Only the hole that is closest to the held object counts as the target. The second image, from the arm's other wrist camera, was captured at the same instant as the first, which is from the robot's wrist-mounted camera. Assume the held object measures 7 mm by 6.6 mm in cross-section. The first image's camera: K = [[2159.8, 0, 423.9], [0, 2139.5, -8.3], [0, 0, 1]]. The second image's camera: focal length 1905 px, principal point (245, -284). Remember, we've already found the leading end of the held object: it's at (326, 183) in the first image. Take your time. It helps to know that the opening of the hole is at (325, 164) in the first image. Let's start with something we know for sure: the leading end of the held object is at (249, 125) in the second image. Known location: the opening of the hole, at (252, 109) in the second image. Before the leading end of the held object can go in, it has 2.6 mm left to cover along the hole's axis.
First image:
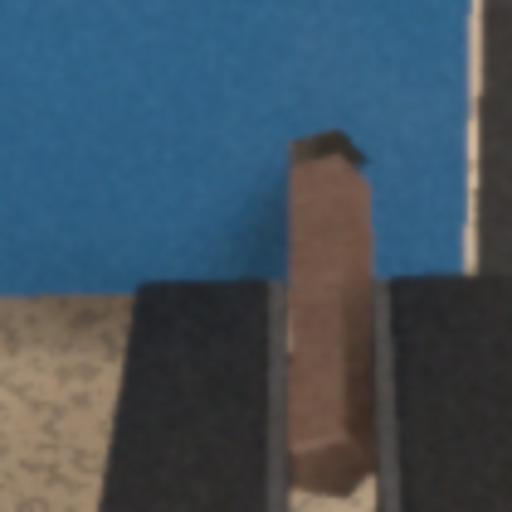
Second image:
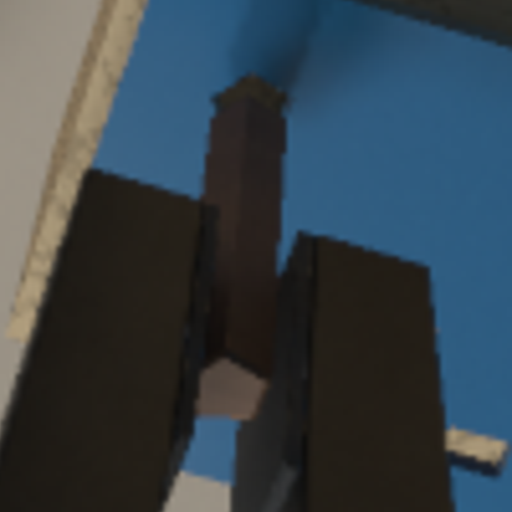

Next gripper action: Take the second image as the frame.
It's lined up and straight, so guide it straight in.
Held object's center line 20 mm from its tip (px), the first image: (328, 340)
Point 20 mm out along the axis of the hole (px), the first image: (326, 315)
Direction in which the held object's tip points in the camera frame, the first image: [-0.04, -0.54, 0.84]
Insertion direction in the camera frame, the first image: [-0.04, -0.53, 0.85]
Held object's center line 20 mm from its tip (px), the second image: (236, 268)
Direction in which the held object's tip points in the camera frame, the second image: [0.05, -0.38, 0.92]
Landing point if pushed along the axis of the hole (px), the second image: (250, 109)
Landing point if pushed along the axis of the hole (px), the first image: (326, 164)
